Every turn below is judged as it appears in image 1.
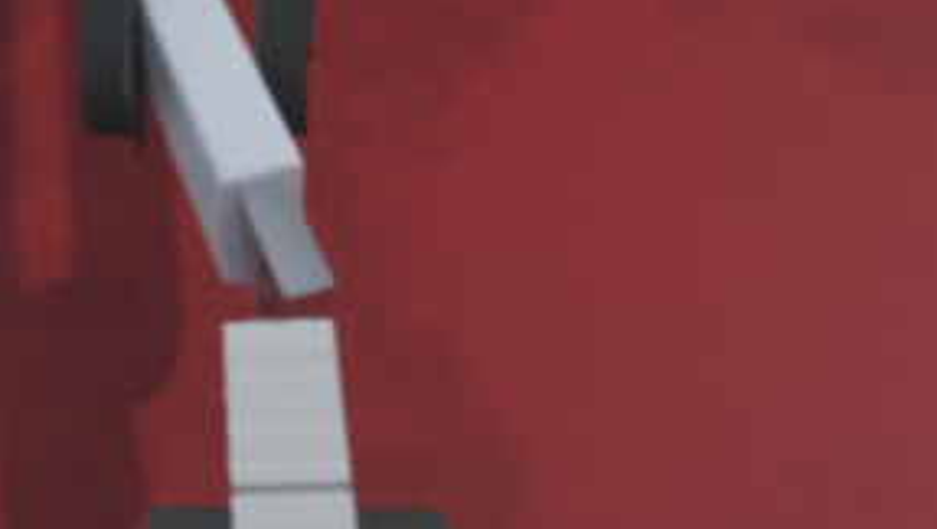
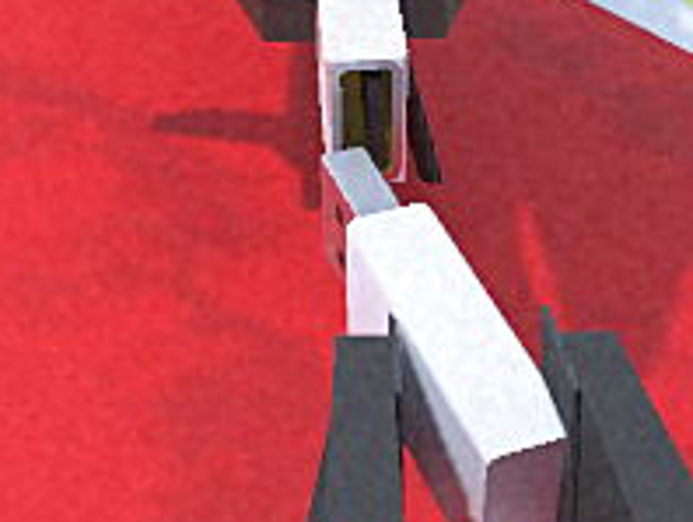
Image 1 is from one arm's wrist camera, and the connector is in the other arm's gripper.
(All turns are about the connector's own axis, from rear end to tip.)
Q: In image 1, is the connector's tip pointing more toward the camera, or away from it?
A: Toward

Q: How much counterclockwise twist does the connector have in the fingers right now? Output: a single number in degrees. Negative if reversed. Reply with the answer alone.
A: 0.2
